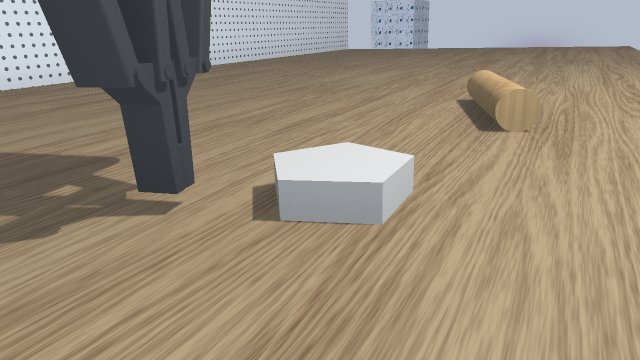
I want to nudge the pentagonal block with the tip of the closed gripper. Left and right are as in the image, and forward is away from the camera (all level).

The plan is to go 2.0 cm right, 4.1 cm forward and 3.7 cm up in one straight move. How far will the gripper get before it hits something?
All the way
